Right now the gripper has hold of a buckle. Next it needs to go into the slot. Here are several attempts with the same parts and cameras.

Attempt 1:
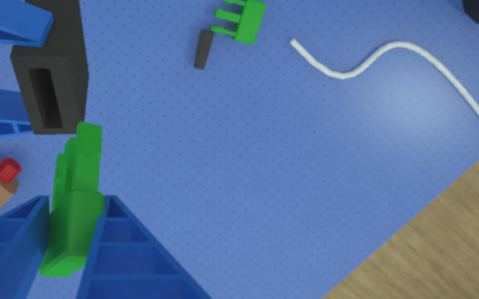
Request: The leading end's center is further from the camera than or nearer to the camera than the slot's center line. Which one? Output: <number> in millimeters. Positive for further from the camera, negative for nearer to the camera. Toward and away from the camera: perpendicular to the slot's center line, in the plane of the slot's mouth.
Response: -10.1
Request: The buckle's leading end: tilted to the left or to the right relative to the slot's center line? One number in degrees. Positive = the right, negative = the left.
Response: -2
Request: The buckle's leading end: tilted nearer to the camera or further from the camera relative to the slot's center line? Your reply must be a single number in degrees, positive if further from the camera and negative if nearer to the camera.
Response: -12
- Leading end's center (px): (78, 142)
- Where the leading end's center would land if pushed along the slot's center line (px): (84, 88)
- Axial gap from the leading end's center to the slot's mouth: 25.1 mm

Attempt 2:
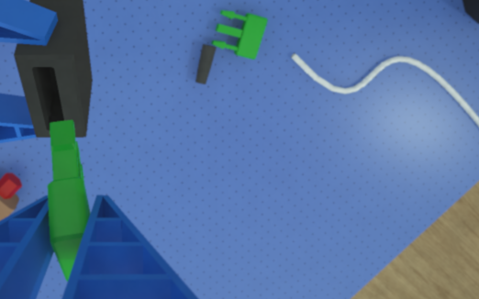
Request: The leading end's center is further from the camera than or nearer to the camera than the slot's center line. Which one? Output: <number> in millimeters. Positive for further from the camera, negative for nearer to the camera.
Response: -2.8
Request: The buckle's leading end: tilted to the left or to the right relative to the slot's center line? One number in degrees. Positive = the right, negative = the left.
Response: -11
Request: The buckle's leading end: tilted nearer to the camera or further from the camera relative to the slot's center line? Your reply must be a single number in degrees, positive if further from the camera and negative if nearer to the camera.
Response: -4
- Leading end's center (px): (67, 147)
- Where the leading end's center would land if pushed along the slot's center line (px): (74, 100)
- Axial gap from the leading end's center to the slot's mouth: 23.1 mm
